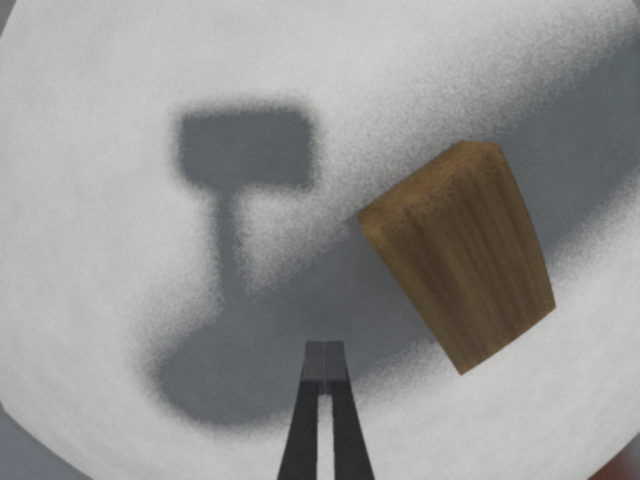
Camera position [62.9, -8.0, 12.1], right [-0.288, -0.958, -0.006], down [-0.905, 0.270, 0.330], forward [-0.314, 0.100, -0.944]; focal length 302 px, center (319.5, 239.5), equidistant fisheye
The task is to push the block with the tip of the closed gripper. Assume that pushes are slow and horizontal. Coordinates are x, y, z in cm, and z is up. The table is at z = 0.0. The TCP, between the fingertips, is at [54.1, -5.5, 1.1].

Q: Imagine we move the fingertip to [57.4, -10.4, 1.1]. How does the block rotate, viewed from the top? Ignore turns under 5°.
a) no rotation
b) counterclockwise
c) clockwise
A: c

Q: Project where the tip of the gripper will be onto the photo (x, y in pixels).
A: [416, 256]
